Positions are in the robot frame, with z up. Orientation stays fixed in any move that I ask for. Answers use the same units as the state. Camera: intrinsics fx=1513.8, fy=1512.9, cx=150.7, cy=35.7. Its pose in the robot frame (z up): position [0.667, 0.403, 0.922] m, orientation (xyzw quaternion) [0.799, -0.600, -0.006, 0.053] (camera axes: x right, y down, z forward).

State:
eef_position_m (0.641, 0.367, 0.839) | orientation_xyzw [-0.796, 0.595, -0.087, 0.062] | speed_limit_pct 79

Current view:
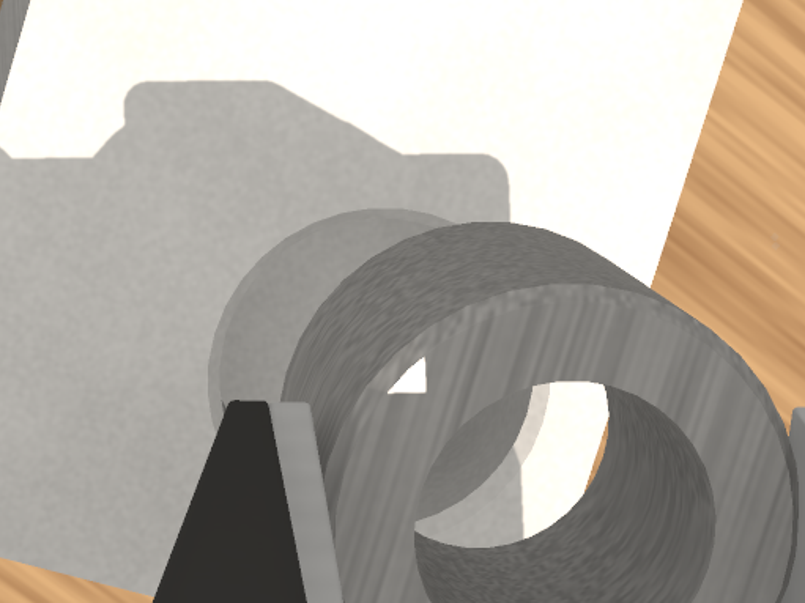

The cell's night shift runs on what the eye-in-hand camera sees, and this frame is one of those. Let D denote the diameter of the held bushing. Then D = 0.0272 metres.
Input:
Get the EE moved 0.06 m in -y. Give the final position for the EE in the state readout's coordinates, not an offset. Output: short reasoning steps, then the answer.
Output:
Now at (0.641, 0.367, 0.839)
Move by (0.000, -0.060, 0.000)
x: 0.641 + 0.000 = 0.641
y: 0.367 - 0.060 = 0.307
z: 0.839 + 0.000 = 0.839
=> (0.641, 0.307, 0.839)
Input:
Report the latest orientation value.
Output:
[-0.796, 0.595, -0.087, 0.062]
